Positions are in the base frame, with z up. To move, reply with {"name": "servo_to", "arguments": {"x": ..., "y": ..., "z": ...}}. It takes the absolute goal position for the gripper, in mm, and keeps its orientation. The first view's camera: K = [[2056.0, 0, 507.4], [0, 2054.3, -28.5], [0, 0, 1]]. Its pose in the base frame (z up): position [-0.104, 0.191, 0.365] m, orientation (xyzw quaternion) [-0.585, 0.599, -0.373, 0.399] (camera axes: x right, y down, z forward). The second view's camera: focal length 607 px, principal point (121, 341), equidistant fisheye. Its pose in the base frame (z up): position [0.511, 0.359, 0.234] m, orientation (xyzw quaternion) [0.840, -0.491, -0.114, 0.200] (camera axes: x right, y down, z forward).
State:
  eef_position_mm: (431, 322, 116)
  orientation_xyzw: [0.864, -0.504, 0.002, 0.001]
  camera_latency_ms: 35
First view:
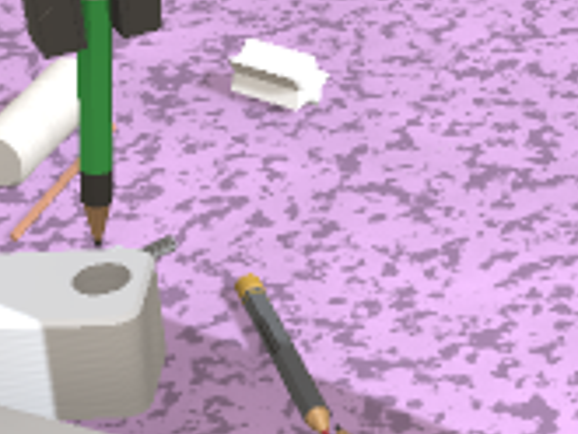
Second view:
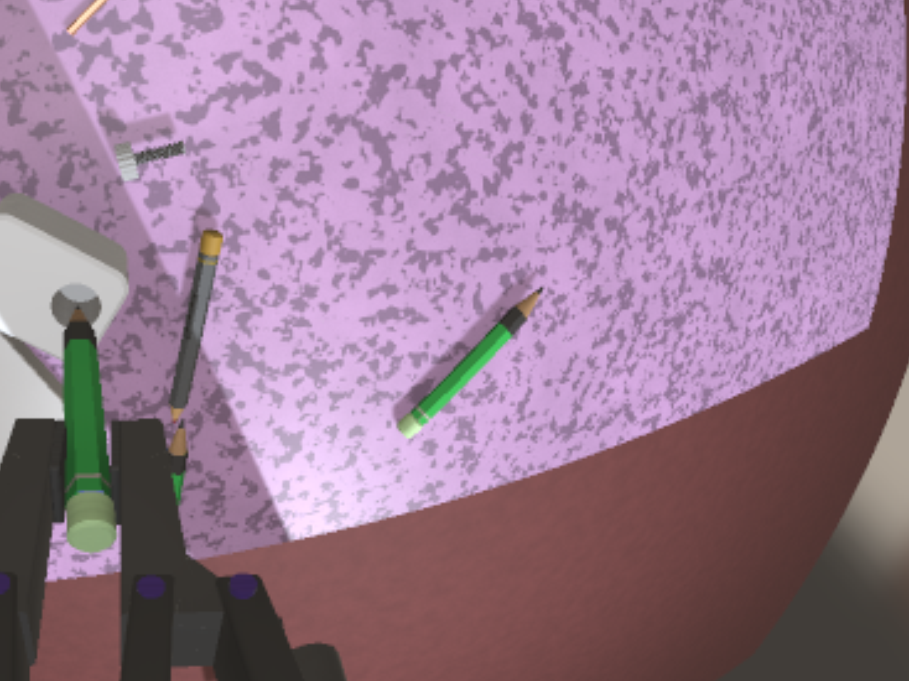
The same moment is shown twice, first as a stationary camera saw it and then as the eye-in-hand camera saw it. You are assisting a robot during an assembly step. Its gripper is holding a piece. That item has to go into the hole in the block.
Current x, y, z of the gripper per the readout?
(431, 322, 116)
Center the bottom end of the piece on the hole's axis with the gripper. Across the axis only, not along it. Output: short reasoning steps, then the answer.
Now at (431, 322, 116)
Move by (-4, -1, 0)
x: 431 - 4 = 427
y: 322 - 1 = 321
z: 116 + 0 = 116
So: {"name": "servo_to", "arguments": {"x": 427, "y": 321, "z": 116}}
